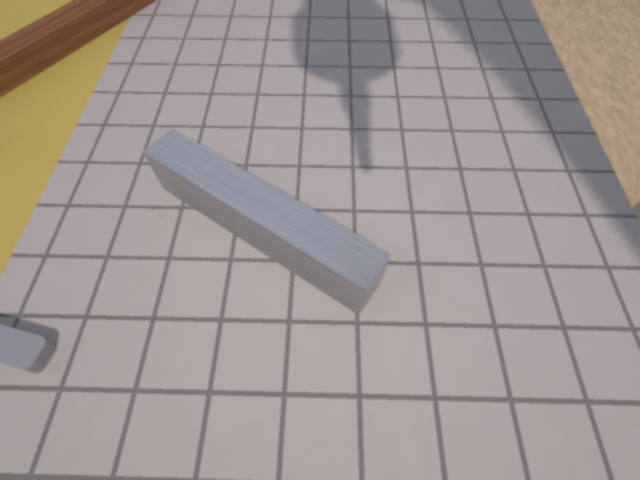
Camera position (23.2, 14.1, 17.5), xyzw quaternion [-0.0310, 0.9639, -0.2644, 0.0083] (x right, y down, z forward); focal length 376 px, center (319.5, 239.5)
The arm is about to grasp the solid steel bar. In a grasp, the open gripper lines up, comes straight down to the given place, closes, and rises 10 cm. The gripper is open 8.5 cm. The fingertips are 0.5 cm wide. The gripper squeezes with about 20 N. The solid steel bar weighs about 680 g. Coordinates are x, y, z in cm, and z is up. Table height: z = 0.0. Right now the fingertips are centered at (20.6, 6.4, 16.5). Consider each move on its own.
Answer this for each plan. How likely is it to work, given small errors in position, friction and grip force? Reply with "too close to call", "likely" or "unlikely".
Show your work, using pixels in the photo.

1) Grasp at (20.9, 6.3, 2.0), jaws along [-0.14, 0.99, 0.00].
Open fingertips: (367, 194) and (396, 363)
Their height above the table: 2.0 cm
Way in: clear.
The fingers overlap it by 1.1 cm from their tips.
They meet a corner or a slope.
That's too steep for friction to hold.
Answer: unlikely

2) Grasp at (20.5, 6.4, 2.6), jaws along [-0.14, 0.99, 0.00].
Open fingertips: (376, 189) and (410, 363)
Their height above the table: 2.6 cm
Way in: clear.
The fingers overlap it by 0.5 cm from their tips.
They meet a corner or a slope.
That's too steep for friction to hold.
Answer: unlikely

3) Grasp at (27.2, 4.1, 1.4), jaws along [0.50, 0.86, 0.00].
Open fingertips: (194, 292) and (301, 174)
Their height above the table: 1.4 cm
Way in: clear.
The fingers overlap it by 1.7 cm from their tips.
Width at the pads: 2.0 cm
Once gripped, the pads press on it head-on.
Weight: about 680 g
Center of mass: (260, 216), 0.1 cm horizontally from the middle of where it's gripped
The pads can hold that.
Answer: likely

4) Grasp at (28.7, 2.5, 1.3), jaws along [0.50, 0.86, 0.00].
Open fingertips: (172, 261) and (278, 152)
Their height above the table: 1.3 cm
Way in: clear.
The fingers overlap it by 1.8 cm from their tips.
Width at the pads: 2.0 cm
Once gripped, the pads press on it head-on.
Weight: about 680 g
Center of mass: (260, 216), 2.0 cm horizontally from the middle of where it's gripped
The pads can hold that.
Answer: likely

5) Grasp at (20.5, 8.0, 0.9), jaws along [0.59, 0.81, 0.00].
Open fingertips: (328, 387) and (435, 250)
Their height above the table: 0.9 cm
Way in: clear.
Between the pads: nothing. They close 0.8 cm to the side of it.
Answer: unlikely

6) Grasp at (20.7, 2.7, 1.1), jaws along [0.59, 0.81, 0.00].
Open fingertips: (330, 270) and (424, 168)
Their height above the table: 1.1 cm
Way in: a finger hits the solid steel bar at (336, 255).
Answer: unlikely

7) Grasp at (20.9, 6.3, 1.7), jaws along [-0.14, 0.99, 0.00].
Open fingertips: (367, 197) and (396, 365)
Their height above the table: 1.7 cm
Way in: clear.
The fingers overlap it by 1.4 cm from their tips.
They meet a corner or a slope.
That's too steep for friction to hold.
Answer: unlikely

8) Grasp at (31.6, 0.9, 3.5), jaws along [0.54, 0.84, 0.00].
Open fingertips: (100, 201) and (229, 102)
Their height above the table: 3.5 cm
Way in: clear.
Between the pads: nothing. They close 0.4 cm short of it.
Answer: unlikely
